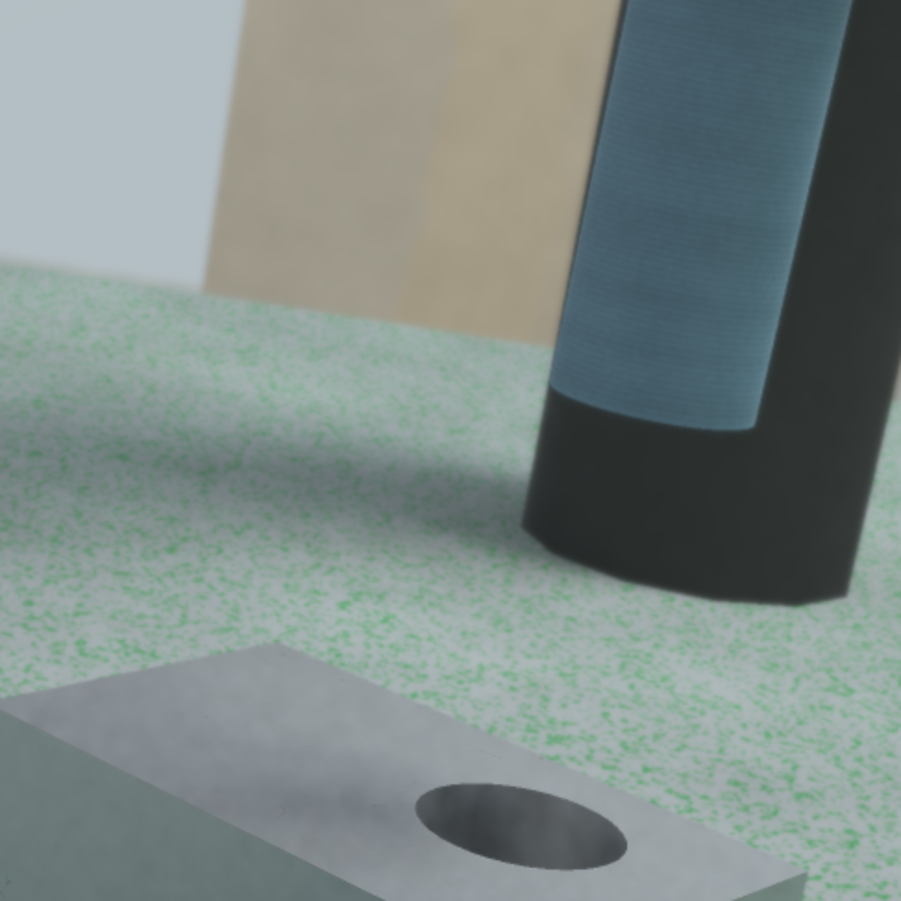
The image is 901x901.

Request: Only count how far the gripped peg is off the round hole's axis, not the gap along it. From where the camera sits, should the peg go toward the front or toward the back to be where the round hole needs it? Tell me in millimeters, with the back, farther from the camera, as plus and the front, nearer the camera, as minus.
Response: -6 mm

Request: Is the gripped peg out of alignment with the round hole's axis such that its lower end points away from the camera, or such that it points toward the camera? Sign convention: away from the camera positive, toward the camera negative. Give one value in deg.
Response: -1.9
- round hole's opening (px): (521, 825)
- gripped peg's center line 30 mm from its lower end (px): (717, 99)
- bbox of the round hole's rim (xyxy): [415, 783, 627, 869]
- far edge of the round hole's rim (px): (528, 789)

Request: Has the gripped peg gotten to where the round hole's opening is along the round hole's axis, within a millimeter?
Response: no
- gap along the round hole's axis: 44 mm
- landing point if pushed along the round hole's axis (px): (569, 814)
